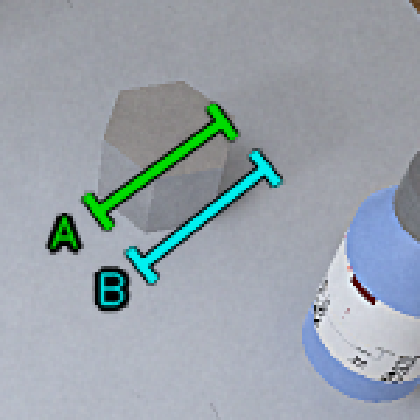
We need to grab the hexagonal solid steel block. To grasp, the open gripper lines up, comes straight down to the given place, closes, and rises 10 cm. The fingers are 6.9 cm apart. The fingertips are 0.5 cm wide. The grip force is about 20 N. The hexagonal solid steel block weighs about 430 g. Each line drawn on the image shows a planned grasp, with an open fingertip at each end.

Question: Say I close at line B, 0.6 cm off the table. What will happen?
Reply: It slips out as the fingers close.
